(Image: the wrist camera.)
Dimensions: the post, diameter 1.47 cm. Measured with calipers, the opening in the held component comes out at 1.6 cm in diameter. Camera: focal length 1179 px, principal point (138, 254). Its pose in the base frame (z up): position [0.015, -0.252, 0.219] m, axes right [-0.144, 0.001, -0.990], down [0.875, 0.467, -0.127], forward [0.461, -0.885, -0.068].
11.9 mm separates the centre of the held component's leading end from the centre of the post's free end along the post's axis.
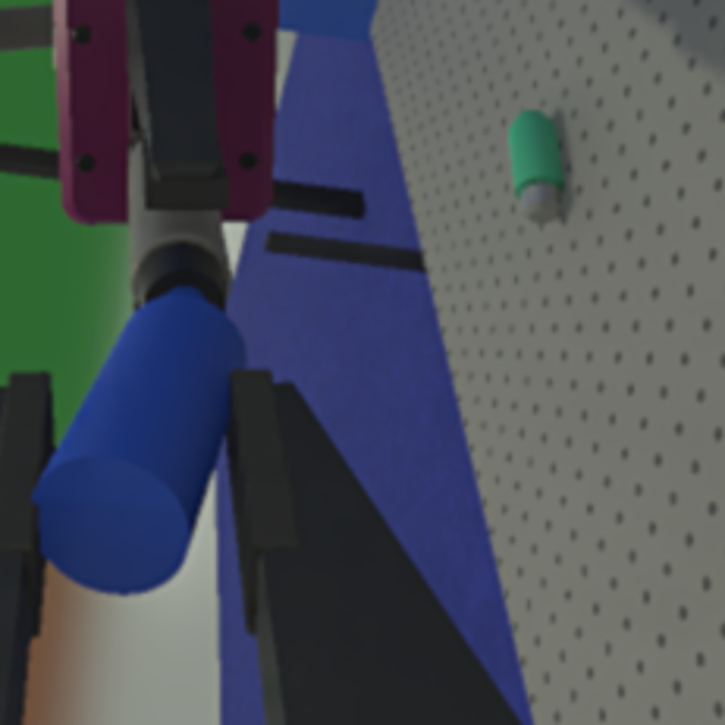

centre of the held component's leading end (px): (183, 353)
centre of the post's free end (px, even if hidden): (186, 325)
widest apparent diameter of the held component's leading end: 129 px
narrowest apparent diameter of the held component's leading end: 111 px
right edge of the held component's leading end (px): (247, 354)
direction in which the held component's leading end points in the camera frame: [0.23, -0.38, 0.89]
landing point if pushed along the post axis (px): (180, 317)
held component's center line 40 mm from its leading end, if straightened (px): (199, 517)
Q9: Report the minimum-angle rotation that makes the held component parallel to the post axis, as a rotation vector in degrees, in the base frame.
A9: [-14, -1, 2]
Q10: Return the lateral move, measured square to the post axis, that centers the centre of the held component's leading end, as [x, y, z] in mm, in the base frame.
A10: [1.3, 0.1, -1.1]
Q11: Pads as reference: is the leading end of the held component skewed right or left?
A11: right
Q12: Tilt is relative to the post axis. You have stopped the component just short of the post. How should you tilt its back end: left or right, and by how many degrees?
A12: Right, 14°
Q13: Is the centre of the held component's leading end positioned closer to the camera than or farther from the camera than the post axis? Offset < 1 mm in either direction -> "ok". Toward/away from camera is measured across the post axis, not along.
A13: closer
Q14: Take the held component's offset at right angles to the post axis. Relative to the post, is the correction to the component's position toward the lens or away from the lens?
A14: Away from the lens
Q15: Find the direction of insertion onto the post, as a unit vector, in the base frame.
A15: [0.09, -1.00, 0.00]
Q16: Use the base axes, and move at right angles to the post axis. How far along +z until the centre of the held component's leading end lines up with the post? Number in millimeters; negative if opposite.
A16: -1.1
